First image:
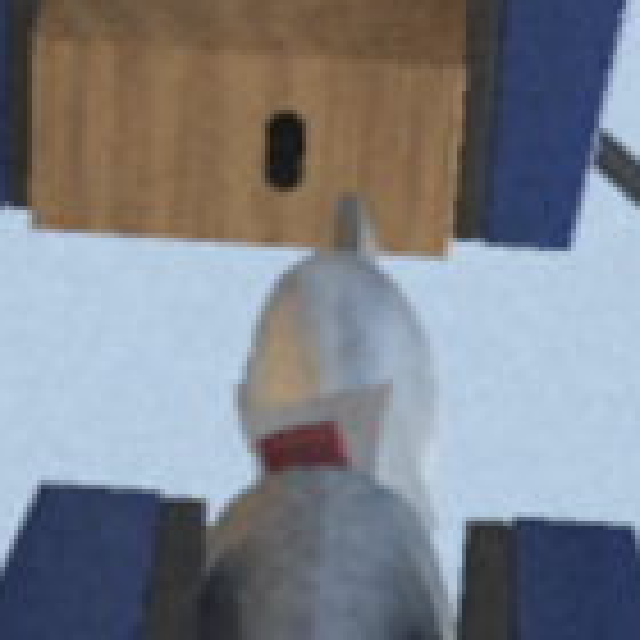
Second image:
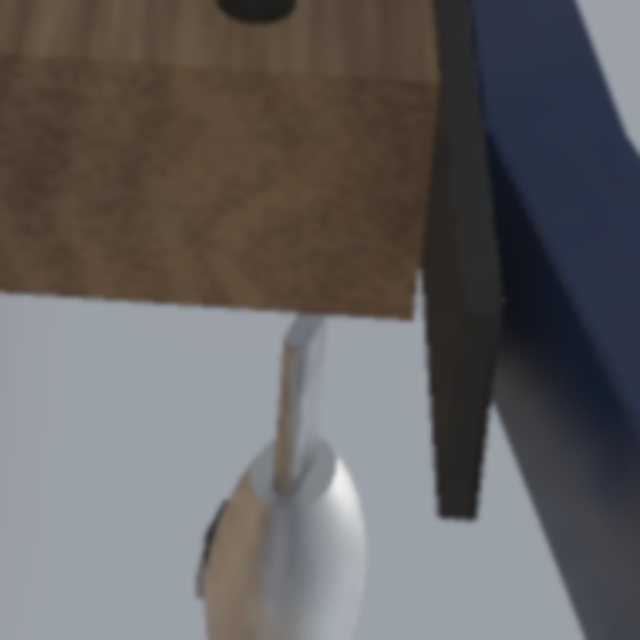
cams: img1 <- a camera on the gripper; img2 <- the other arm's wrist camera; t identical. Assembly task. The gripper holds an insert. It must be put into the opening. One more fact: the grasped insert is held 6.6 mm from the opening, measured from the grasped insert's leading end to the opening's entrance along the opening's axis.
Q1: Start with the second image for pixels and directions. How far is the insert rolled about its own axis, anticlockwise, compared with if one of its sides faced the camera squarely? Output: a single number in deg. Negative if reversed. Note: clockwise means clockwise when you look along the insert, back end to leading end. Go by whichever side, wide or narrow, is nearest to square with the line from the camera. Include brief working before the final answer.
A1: Across its leading end, its midline runs from (292, 319) to (319, 327)
Square to the camera, that would run from (291, 322) to (320, 325)
So it's rolled about 16° anticlockwise
Answer: 16
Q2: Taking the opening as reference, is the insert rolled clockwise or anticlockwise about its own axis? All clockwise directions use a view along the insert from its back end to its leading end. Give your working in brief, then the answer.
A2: Across its leading end, its midline runs from (292, 319) to (319, 327)
Matched to the opening, that would run from (291, 322) to (320, 324)
So it's rolled about 19° anticlockwise
Answer: Anticlockwise
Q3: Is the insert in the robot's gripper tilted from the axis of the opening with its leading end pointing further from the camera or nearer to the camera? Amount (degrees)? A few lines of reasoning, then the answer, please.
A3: Leading end at (306, 323)
20 mm back along its center line: (283, 604)
If it were straight, that would be at (283, 580)
The difference has a component of 24.1 px nearer to the camera
At about 13.13 px/mm, that's 24.1 / 13.13 = 1.8 mm
Its back end leans asin(1.8 / 20) = 5° that way, so its leading end points further from the camera
Answer: Further, 5°
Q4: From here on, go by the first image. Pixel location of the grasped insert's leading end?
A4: (356, 228)
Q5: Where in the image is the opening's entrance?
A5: (284, 151)
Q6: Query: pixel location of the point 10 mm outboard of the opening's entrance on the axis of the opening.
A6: (274, 244)
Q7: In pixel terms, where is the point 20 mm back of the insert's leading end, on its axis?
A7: (343, 409)
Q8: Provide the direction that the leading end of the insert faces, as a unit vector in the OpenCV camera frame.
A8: [0.04, -0.36, 0.93]
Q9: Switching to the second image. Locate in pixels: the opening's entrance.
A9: (238, 235)
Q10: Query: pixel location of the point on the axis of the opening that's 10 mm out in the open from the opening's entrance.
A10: (228, 372)
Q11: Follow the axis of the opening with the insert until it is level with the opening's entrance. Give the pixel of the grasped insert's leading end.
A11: (314, 232)
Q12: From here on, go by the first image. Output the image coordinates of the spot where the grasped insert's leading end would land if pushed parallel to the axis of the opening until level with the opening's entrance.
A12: (360, 167)
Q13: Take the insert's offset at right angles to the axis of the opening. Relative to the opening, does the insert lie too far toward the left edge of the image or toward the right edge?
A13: It lies too far toward the right edge.
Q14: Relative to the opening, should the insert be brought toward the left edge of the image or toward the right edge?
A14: It should be brought toward the left edge.
